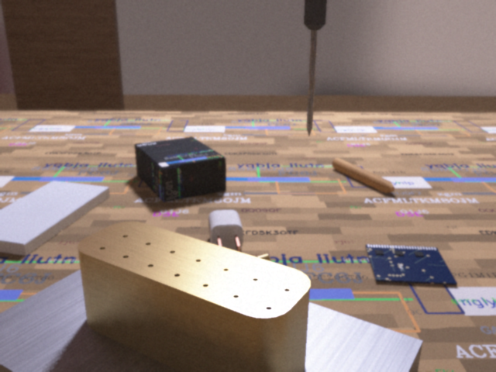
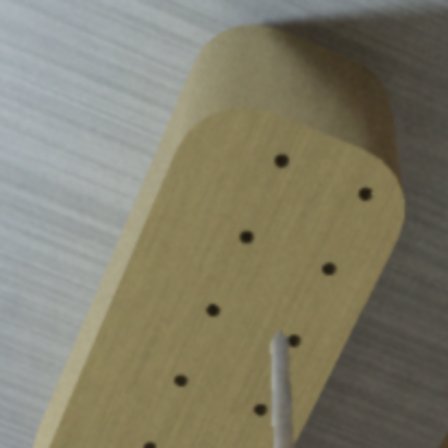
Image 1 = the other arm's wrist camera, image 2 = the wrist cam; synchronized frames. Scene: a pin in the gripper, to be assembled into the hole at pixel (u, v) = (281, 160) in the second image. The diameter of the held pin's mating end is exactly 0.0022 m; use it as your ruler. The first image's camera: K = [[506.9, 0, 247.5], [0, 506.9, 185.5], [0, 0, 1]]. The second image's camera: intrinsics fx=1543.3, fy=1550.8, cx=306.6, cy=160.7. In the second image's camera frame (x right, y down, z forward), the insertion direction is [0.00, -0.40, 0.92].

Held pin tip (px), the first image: [309, 136]
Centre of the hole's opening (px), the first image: [287, 290]
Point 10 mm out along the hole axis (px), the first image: [287, 269]
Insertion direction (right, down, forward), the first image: [-0.01, 0.93, 0.36]
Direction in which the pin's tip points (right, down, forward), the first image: [0.00, 0.92, 0.39]
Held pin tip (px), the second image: [279, 330]
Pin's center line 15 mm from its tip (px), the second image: [282, 394]
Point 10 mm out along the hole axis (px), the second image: [280, 185]
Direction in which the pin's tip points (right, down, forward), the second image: [-0.04, -0.40, 0.92]
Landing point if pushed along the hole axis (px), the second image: [286, 128]
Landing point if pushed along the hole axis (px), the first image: [300, 292]

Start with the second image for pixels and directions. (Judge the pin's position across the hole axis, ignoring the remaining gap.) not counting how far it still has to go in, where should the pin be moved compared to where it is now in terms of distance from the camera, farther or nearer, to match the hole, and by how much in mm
farther, 5.8 mm

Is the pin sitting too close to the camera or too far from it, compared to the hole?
Too close

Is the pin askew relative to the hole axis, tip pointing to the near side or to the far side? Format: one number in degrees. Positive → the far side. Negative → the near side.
0

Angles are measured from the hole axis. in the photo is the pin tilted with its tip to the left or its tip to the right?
left

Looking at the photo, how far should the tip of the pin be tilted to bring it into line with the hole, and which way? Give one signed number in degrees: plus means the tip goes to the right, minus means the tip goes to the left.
2°

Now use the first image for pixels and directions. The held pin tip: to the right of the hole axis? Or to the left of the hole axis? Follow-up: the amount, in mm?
5.7 mm right

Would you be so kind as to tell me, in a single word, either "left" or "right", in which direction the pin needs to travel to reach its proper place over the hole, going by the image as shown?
left
